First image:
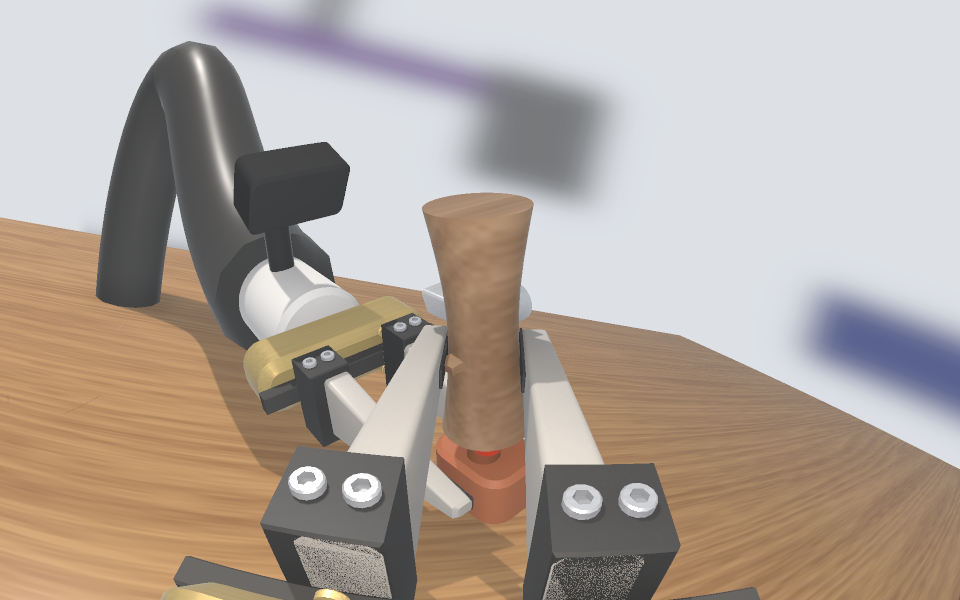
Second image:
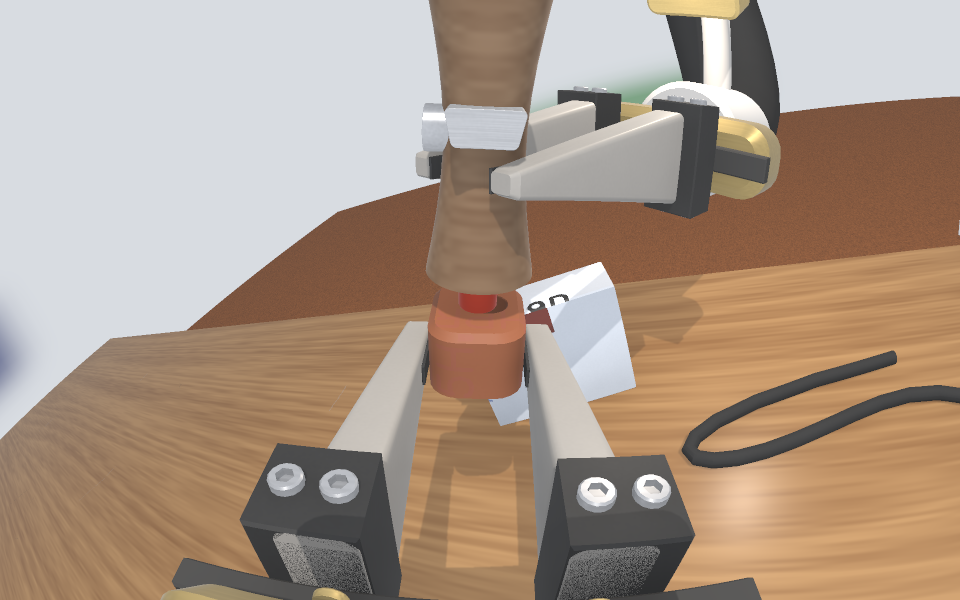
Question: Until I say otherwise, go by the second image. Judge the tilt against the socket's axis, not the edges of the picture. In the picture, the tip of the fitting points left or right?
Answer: left
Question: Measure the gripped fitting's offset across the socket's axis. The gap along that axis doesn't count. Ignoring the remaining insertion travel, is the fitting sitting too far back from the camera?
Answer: No.
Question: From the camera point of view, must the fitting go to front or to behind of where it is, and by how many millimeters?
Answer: To behind, 1 mm
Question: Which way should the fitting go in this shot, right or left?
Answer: It should go right.
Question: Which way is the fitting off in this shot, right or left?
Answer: It's off to the left.
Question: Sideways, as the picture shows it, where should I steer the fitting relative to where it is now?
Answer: Further right
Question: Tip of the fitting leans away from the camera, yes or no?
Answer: Yes
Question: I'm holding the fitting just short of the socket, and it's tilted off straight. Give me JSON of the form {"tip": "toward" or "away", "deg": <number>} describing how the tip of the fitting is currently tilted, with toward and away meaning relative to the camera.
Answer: {"tip": "away", "deg": 2}
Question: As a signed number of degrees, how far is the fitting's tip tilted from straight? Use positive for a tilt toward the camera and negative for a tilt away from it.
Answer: -2°
